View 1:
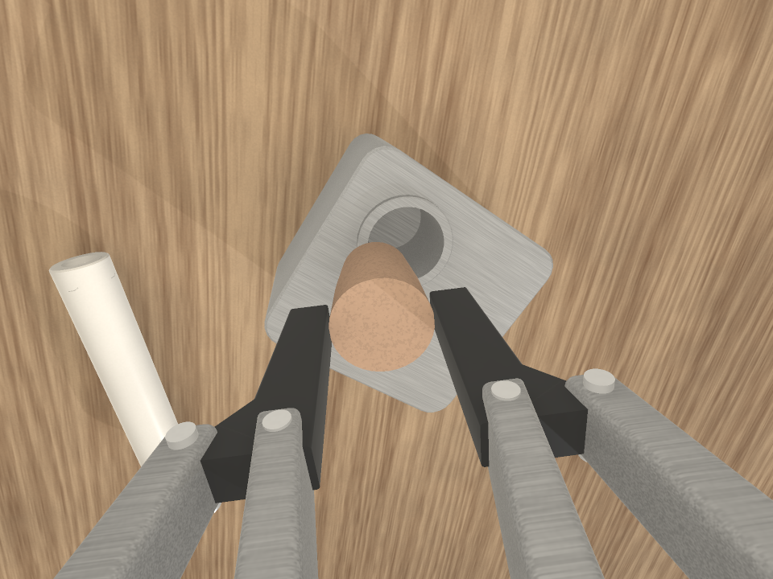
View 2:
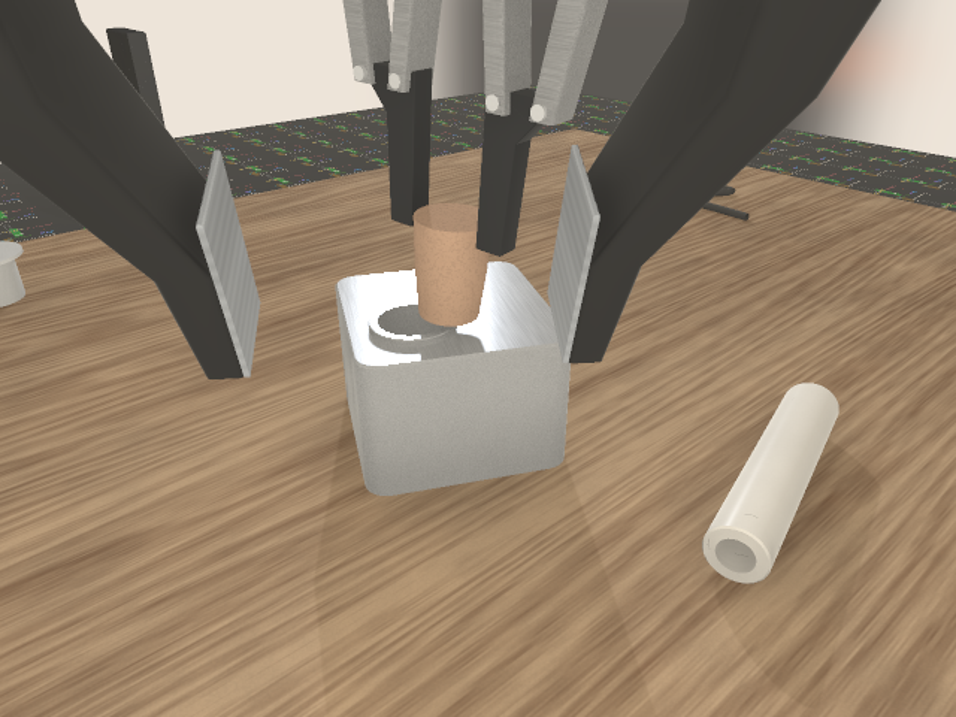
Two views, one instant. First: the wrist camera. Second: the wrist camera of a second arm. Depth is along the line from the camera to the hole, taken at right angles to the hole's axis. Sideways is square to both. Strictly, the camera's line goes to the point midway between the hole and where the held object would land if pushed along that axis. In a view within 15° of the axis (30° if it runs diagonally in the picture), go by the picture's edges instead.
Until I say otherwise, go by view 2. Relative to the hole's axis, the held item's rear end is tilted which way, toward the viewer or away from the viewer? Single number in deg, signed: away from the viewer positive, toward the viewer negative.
-2.7

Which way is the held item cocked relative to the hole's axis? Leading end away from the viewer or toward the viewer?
away

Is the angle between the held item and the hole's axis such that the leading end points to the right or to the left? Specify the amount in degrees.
left, 3.5°

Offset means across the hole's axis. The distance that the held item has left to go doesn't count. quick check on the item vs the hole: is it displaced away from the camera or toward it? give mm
toward the camera, 2.0 mm

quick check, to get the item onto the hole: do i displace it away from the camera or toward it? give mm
away from the camera, 2.0 mm

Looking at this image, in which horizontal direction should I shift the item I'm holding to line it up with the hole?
To the left.

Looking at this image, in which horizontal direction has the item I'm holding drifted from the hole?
To the right.

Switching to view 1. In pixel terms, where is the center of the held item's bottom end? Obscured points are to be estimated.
[375, 273]

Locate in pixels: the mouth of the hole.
[406, 245]

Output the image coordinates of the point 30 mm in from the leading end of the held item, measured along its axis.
[380, 316]

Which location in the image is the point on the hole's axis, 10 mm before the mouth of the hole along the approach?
[412, 255]

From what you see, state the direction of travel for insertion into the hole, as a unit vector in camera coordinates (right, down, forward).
[-0.14, -0.38, 0.92]

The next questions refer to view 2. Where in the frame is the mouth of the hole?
[412, 319]

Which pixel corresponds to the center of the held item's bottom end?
[448, 311]

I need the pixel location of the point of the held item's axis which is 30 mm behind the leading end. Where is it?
[452, 232]

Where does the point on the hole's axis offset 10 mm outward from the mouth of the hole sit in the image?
[411, 294]

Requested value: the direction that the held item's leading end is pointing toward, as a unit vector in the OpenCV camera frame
[-0.06, 0.85, 0.52]

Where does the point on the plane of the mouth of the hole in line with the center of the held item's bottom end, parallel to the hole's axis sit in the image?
[449, 320]

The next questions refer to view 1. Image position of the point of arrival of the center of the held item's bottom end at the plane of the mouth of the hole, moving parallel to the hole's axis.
[374, 269]
